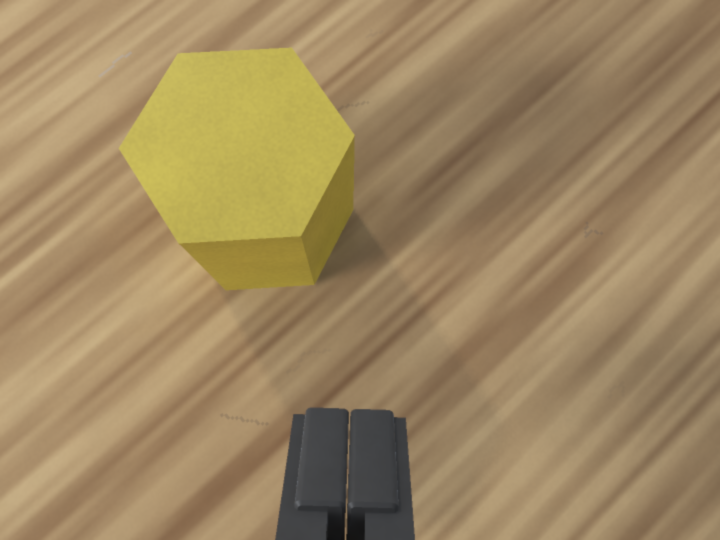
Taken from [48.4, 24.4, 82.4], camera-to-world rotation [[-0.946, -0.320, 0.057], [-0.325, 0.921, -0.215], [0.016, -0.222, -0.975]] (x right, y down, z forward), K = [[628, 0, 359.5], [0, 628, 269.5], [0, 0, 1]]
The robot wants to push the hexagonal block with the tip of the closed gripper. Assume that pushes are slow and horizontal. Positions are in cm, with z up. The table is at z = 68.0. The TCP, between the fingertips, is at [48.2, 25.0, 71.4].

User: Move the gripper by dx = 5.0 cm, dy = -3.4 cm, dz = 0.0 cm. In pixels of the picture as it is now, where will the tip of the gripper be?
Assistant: [153, 180]

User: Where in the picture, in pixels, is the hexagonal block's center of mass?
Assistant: [254, 183]

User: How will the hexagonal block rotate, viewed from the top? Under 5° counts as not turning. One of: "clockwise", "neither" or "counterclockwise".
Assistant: clockwise
